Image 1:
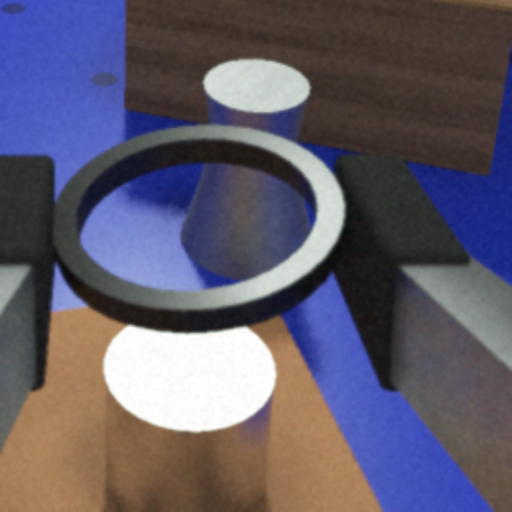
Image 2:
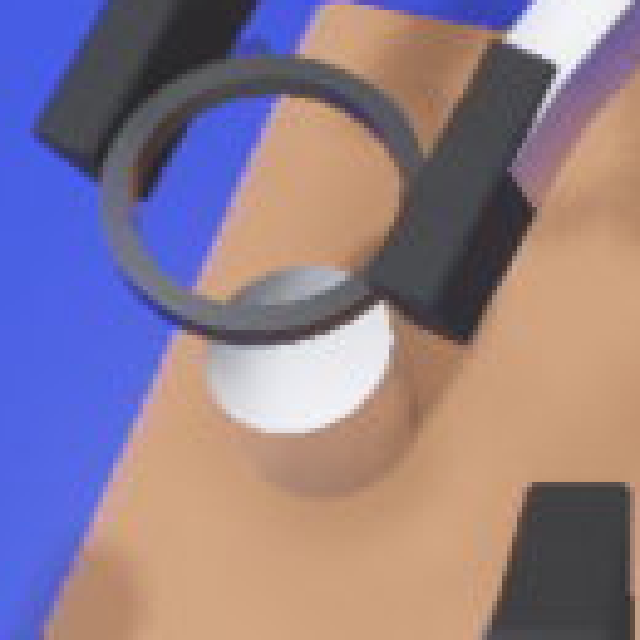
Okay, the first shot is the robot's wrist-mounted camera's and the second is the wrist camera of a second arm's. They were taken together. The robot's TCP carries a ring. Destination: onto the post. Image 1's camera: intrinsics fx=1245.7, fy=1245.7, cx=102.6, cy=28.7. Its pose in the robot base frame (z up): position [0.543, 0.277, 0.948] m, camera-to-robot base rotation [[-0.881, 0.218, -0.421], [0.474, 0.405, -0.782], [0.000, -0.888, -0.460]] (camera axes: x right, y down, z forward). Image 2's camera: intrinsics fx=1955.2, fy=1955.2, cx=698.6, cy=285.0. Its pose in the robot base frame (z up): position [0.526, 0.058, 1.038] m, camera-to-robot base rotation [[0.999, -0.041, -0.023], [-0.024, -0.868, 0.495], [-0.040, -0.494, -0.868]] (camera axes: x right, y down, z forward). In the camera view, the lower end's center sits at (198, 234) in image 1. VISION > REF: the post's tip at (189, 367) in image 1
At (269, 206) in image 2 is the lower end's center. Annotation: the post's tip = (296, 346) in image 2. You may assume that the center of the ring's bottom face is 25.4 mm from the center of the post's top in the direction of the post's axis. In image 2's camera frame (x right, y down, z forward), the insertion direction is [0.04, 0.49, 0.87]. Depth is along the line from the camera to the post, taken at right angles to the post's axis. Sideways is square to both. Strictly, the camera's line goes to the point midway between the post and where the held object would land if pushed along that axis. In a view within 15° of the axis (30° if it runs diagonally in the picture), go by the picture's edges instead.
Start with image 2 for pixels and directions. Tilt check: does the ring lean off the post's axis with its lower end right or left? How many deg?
6° left
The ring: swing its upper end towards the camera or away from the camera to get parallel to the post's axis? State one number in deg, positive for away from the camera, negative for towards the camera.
+4
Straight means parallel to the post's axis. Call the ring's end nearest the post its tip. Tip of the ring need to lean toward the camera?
Yes
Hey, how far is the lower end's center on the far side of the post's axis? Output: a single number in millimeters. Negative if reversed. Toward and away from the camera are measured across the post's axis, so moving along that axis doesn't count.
+3
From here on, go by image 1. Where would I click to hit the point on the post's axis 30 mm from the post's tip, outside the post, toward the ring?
(197, 181)
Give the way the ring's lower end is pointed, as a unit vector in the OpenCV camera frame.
[0.12, 0.86, 0.49]
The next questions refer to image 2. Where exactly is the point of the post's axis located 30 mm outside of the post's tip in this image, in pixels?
(235, 216)
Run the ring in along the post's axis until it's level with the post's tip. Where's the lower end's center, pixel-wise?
(317, 316)
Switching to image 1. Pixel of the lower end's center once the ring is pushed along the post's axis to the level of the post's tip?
(191, 391)
